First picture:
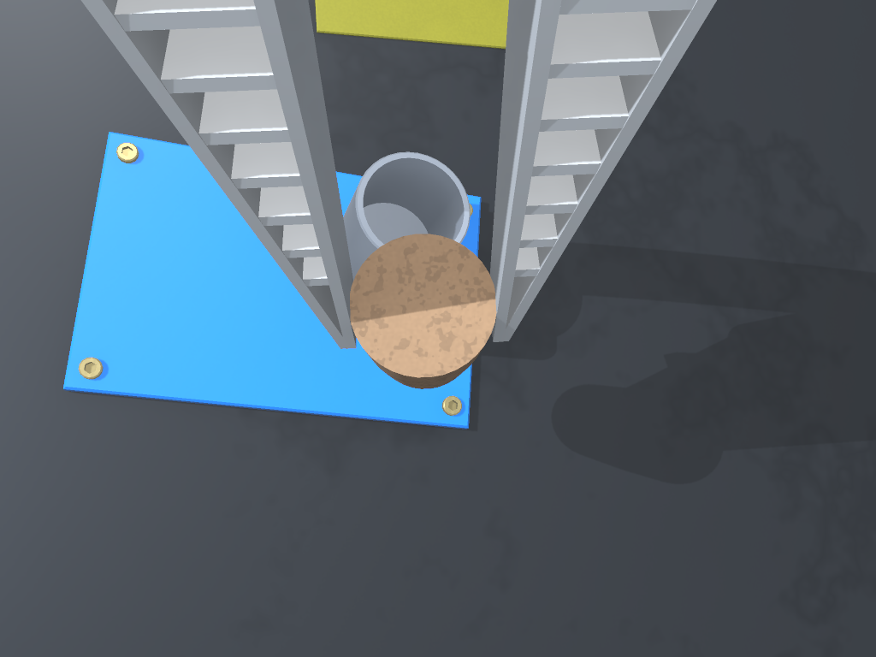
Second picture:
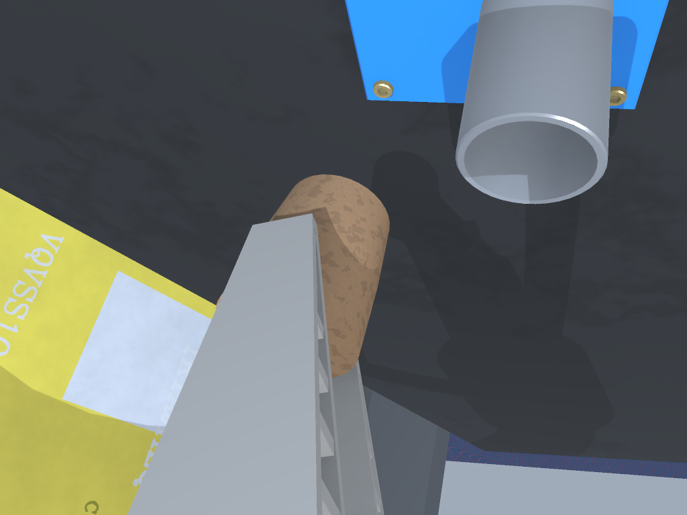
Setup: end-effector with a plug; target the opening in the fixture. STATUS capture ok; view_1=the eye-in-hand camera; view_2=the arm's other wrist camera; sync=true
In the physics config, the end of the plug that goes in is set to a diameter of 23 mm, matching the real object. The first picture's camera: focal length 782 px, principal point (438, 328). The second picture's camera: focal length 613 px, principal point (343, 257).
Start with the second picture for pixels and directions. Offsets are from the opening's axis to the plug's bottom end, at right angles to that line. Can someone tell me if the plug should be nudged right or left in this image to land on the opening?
It should be nudged right.
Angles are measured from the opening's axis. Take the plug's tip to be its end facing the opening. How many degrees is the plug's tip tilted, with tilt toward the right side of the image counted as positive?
4°
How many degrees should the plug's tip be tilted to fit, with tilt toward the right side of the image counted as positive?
-4°
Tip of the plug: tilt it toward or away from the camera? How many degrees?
Toward, 15°
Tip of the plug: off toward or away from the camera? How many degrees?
Away, 15°
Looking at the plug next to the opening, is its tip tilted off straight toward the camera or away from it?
Its tip is tilted off away from the camera.
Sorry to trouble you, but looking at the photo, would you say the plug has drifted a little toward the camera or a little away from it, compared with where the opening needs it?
away
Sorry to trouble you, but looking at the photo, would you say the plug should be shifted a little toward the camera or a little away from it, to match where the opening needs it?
toward
